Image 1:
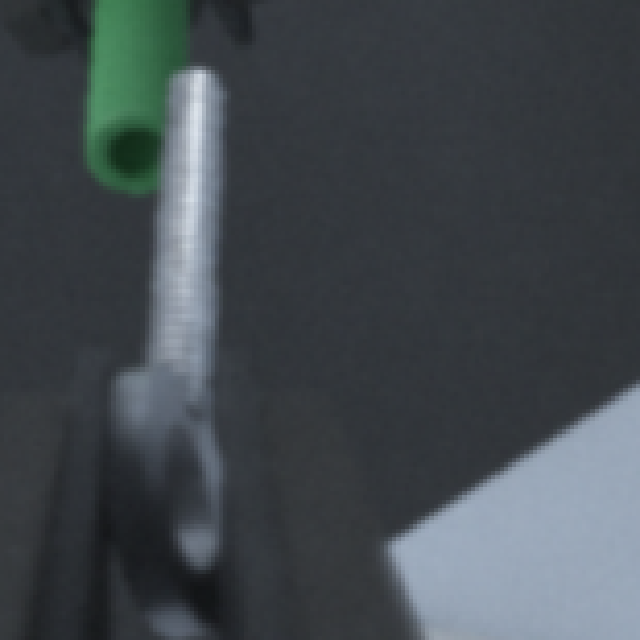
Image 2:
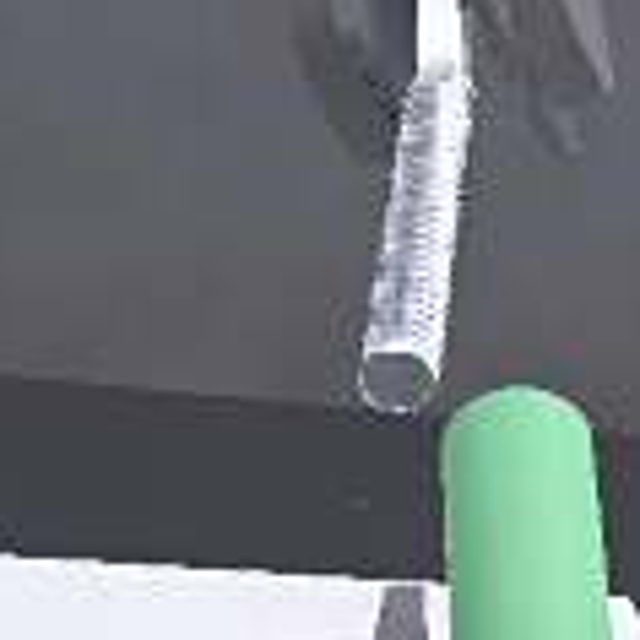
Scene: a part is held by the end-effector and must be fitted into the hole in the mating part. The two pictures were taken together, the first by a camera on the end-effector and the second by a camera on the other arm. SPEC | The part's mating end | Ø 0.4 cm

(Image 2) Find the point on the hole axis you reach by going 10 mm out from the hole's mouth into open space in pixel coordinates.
(506, 314)

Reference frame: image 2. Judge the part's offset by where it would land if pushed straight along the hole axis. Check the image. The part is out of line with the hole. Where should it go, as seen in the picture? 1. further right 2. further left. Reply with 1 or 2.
1

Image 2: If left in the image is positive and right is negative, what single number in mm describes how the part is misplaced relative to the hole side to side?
+6 mm

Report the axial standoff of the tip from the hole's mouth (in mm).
0

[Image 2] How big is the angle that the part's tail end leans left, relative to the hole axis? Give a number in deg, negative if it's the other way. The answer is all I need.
-5.1

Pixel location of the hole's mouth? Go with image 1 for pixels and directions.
(137, 154)

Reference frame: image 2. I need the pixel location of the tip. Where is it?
(397, 380)

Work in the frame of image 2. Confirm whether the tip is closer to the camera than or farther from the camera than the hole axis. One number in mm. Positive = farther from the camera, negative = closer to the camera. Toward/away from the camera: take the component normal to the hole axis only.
-4

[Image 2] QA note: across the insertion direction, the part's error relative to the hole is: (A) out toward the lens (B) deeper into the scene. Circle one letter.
A

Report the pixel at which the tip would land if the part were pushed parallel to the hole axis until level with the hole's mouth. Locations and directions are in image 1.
(197, 88)

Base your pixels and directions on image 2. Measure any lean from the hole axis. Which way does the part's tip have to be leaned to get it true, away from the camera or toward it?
Away

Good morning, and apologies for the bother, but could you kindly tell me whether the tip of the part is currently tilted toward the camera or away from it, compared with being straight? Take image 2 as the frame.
Toward

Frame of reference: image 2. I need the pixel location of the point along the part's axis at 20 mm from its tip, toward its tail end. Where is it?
(428, 175)

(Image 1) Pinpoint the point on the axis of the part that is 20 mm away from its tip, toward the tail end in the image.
(182, 302)

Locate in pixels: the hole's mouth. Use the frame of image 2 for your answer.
(516, 440)

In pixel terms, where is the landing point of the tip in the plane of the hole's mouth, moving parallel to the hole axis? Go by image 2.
(397, 385)

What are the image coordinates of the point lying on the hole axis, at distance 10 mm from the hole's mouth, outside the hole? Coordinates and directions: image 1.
(135, 240)

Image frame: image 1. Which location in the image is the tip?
(197, 91)

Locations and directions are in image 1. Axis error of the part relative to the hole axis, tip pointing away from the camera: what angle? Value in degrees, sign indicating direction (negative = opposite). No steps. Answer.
-6.8

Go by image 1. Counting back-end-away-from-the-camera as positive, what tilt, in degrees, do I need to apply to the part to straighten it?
-6.8 degrees

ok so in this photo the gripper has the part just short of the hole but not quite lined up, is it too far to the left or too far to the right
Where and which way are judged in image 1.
too far to the right

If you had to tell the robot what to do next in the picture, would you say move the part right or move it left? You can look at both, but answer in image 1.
I'd say move it left.
